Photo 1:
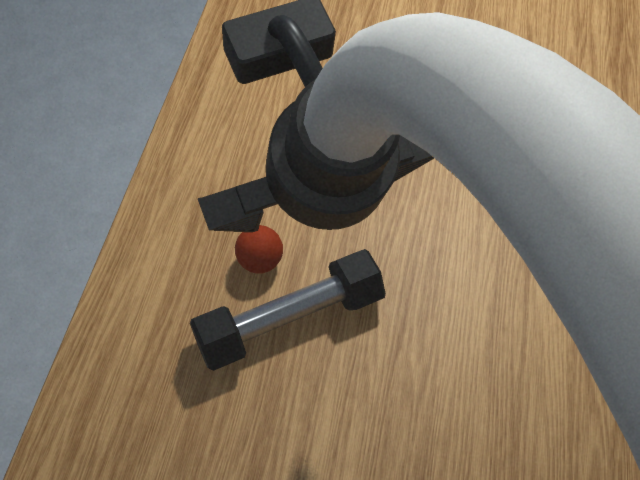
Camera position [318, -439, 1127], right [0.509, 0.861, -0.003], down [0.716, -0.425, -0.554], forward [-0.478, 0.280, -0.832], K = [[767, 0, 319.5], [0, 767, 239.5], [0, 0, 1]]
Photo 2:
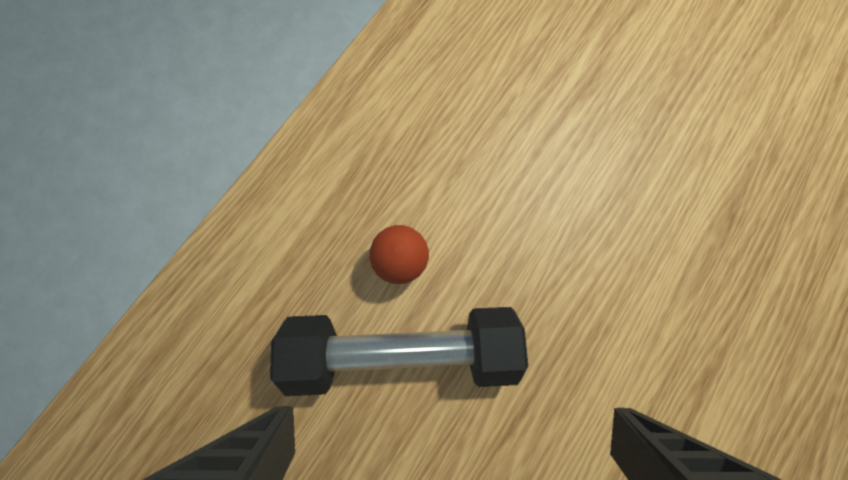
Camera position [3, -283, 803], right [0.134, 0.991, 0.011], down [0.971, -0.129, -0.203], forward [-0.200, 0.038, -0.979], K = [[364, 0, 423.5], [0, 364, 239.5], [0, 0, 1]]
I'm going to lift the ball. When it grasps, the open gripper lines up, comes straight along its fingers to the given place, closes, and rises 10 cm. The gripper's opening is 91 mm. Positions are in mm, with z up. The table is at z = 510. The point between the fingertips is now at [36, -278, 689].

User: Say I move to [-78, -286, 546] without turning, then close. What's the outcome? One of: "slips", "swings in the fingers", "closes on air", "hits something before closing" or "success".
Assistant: closes on air

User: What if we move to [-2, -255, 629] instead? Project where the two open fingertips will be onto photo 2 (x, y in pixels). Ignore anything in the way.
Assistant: [380, 295] and [573, 296]
